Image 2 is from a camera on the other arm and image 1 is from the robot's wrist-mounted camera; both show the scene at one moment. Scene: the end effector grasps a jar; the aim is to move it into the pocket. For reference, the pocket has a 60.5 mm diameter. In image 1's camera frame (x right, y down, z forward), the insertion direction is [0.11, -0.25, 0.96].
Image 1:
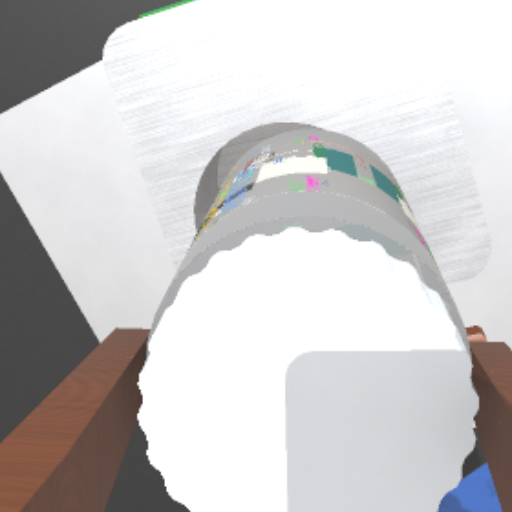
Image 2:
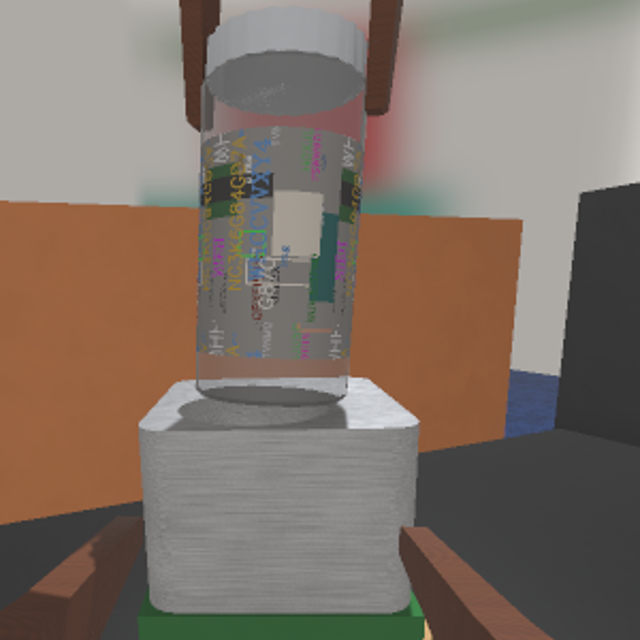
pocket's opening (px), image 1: [288, 215]
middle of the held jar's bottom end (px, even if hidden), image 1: [310, 222]
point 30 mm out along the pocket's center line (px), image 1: [280, 247]
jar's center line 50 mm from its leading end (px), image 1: [308, 272]
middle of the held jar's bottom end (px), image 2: [270, 394]
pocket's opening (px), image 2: [253, 407]
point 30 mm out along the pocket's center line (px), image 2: [251, 332]
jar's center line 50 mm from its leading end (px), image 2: [276, 264]
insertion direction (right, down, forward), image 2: [0.03, 0.97, 0.22]
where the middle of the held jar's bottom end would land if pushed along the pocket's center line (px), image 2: [270, 408]
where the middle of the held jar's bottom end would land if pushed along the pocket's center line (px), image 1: [311, 216]
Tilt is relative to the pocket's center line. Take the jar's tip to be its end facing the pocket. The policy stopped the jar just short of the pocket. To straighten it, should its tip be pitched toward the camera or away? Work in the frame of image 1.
Its tip should be pitched toward the camera.
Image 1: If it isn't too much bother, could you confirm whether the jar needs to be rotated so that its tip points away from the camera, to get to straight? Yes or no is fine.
No
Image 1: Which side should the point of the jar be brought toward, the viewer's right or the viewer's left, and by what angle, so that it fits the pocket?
The viewer's right, 2°
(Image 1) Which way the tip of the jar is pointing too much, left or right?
It points too much to the left.
